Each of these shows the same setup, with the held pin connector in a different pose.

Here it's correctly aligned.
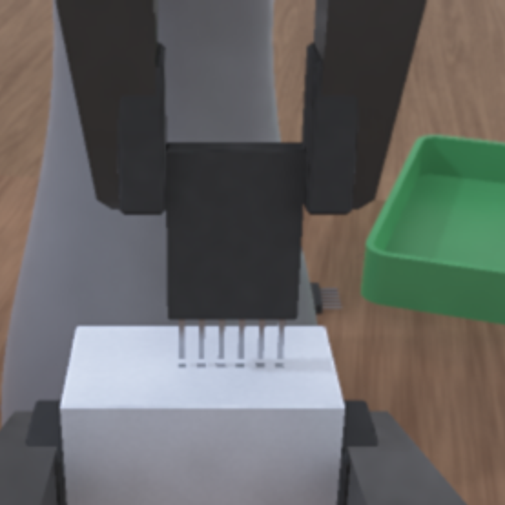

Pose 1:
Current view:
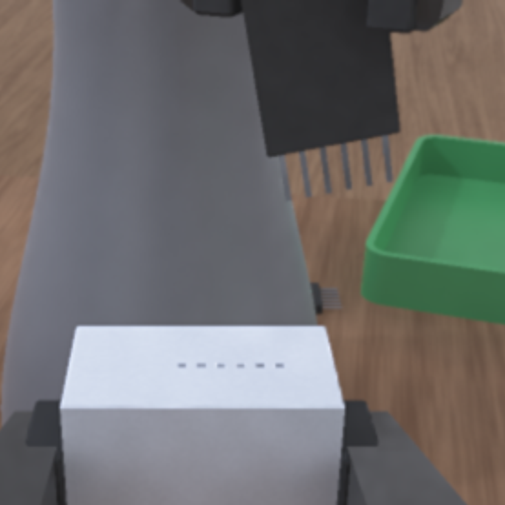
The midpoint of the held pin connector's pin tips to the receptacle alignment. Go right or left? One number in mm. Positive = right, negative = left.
-12.6
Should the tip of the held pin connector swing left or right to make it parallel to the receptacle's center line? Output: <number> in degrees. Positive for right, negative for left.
-11.5
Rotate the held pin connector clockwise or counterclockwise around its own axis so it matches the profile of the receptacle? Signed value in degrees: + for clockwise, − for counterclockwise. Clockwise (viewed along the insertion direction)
-1.8
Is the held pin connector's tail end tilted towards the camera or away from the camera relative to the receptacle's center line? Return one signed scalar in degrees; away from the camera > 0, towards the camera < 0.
+0.1
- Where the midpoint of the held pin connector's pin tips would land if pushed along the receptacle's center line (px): (327, 340)
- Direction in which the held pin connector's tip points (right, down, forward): [0.20, 0.84, 0.50]

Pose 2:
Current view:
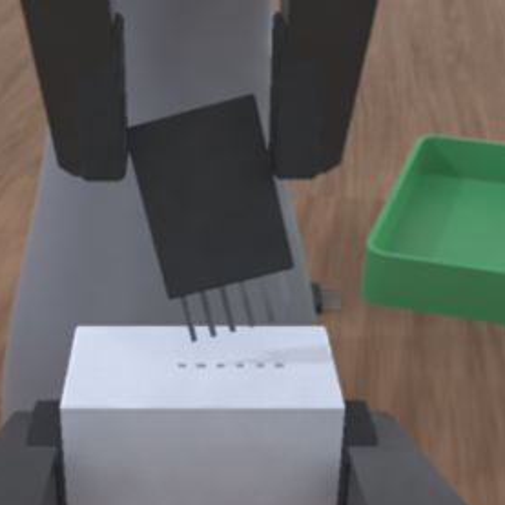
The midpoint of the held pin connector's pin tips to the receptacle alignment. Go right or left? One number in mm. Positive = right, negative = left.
-1.4
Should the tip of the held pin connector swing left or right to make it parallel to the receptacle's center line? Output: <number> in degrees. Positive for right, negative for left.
-15.3
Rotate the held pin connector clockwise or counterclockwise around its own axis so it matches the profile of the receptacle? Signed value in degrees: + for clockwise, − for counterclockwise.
+0.7
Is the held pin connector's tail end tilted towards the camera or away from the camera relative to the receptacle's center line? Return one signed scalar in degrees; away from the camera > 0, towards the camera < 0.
+14.3
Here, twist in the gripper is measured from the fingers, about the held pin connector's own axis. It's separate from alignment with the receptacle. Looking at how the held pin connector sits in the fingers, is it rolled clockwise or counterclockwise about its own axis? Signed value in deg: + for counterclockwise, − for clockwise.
-1.8
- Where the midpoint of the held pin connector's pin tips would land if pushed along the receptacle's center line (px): (241, 362)
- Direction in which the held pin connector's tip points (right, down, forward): [0.25, 0.93, 0.28]

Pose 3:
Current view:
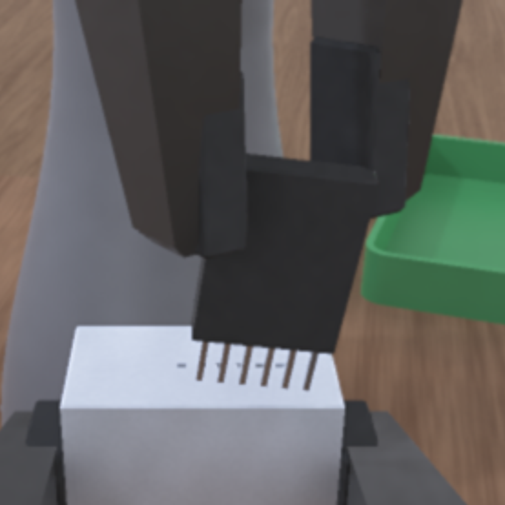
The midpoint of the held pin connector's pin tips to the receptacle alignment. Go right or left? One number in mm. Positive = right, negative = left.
-2.7
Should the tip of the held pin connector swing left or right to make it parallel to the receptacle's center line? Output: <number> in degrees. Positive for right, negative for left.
+8.1
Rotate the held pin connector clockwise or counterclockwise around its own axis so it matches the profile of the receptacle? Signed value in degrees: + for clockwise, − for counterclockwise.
+2.2
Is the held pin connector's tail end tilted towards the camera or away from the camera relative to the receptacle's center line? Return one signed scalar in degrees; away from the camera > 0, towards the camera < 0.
-7.8
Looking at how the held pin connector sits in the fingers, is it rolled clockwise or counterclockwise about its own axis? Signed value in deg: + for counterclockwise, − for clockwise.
-29.2
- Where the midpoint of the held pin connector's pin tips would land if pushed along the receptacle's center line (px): (251, 417)
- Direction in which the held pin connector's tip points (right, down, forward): [-0.13, 0.76, 0.64]

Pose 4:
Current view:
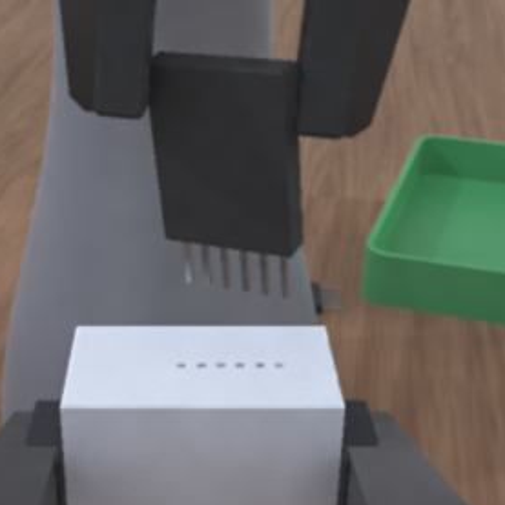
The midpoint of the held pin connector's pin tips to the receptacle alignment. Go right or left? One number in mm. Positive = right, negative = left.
-0.6
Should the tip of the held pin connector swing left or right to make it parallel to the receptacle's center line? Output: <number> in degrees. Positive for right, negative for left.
-5.5
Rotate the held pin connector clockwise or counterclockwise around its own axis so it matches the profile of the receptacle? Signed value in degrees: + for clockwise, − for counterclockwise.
-26.8
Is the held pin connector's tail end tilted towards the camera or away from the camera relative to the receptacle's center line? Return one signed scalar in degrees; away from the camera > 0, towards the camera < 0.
-7.3
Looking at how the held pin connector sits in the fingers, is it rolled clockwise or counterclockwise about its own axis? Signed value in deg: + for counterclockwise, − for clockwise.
-23.7
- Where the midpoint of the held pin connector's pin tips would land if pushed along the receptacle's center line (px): (234, 378)
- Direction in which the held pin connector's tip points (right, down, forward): [0.10, 0.77, 0.63]

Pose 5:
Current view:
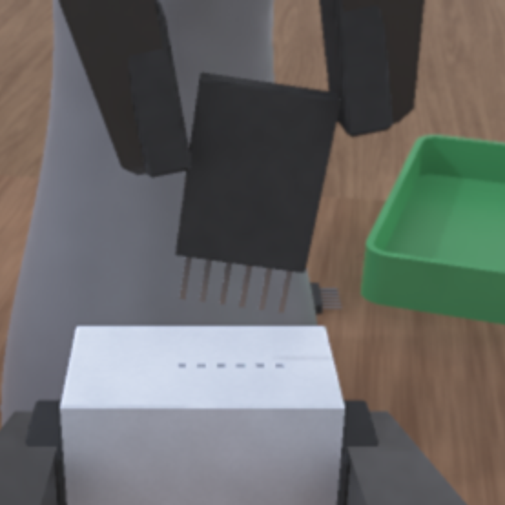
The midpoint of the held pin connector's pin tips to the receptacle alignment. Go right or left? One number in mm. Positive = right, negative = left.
0.0
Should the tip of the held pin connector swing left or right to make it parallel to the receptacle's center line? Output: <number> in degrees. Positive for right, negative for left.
+8.0
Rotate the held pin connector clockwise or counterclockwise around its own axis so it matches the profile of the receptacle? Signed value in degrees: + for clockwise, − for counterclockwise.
-0.8
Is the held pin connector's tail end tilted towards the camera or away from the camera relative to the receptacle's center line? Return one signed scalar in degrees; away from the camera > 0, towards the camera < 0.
0.0
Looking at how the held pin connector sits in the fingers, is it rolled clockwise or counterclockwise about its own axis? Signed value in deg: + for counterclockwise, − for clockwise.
-5.8
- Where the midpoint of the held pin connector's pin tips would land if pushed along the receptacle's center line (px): (230, 358)
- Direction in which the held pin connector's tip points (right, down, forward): [-0.14, 0.84, 0.53]
